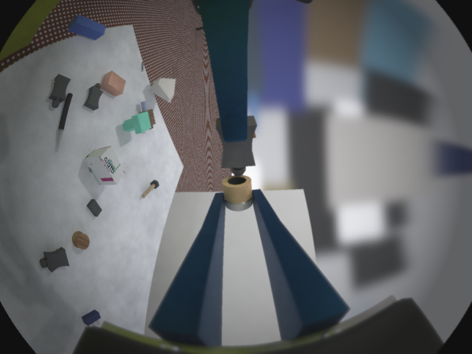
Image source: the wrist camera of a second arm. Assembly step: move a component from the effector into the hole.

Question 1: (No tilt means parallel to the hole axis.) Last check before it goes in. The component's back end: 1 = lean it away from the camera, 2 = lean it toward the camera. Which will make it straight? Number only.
1
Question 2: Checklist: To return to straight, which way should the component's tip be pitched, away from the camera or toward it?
The tip should be pitched 21° toward the camera.
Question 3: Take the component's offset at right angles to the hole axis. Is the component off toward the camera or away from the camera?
away from the camera
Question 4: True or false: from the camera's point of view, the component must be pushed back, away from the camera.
False
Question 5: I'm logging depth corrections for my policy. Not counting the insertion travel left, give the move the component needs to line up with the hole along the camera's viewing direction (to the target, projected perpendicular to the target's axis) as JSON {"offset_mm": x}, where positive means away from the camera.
{"offset_mm": -11.3}
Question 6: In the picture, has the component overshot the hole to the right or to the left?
It has overshot to the right.
